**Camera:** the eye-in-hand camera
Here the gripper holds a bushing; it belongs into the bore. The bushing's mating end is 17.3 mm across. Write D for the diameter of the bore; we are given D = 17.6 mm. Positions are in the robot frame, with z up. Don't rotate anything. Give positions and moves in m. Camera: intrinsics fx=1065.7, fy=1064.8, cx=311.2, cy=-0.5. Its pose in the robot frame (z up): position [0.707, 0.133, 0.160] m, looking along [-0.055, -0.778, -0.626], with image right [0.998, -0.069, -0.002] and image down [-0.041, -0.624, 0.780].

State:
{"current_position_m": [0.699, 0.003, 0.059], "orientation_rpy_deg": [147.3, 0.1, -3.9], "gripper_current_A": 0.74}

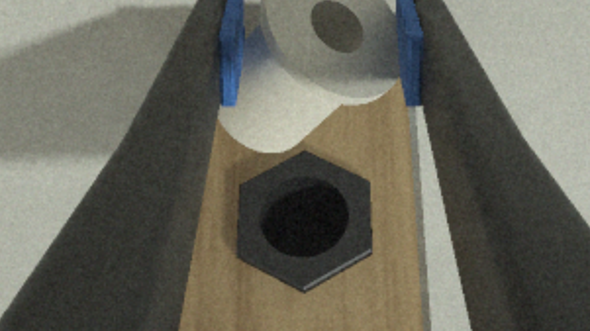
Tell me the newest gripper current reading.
0.74 A
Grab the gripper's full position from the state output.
[0.699, 0.003, 0.059]
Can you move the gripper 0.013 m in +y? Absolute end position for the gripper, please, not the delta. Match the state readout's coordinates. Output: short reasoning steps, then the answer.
Now at [0.699, 0.003, 0.059]
Move by [0.000, 0.013, 0.000]
x: 0.699 + 0.000 = 0.699
y: 0.003 + 0.013 = 0.016
z: 0.059 + 0.000 = 0.059
Answer: [0.699, 0.016, 0.059]
